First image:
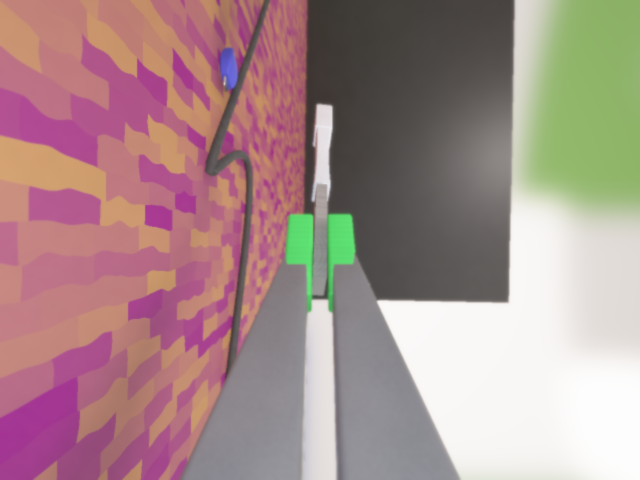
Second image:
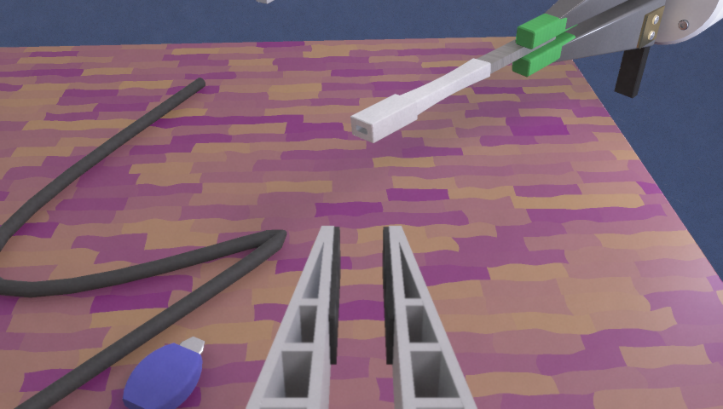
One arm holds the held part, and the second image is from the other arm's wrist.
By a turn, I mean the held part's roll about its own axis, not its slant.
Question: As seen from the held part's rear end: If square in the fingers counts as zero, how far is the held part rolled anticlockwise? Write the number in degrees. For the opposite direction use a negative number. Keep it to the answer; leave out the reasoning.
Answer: -6

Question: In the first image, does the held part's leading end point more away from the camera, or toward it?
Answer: Away

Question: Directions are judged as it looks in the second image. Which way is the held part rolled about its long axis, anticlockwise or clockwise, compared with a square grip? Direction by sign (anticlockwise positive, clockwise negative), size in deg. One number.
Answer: 6

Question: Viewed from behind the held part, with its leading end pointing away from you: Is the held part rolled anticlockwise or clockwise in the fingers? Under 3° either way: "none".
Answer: Clockwise
